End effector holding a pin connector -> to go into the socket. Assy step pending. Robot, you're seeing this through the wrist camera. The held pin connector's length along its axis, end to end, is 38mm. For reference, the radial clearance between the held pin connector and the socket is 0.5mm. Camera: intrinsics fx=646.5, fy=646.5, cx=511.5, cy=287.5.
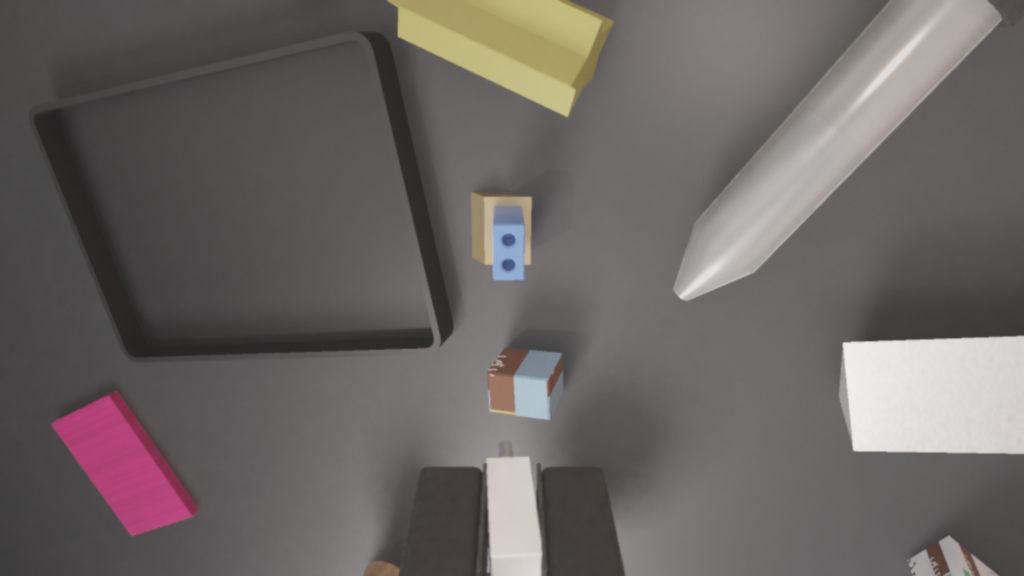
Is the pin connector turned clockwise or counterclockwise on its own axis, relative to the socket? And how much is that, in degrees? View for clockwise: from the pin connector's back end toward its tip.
0 degrees
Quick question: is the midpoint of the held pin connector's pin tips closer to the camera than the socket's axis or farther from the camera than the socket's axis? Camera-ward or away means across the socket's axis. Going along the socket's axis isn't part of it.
farther
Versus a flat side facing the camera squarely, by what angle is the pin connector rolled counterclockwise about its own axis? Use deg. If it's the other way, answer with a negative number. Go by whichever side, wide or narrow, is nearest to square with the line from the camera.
-4
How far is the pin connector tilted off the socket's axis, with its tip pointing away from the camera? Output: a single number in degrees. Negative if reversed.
0
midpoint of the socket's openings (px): (508, 253)
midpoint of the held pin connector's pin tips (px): (505, 460)
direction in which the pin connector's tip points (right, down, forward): [-0.06, -0.38, 0.92]
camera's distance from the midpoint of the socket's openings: 19.6 cm
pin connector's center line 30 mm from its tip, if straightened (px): (507, 559)
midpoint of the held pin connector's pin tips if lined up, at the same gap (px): (513, 345)
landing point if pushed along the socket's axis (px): (503, 341)
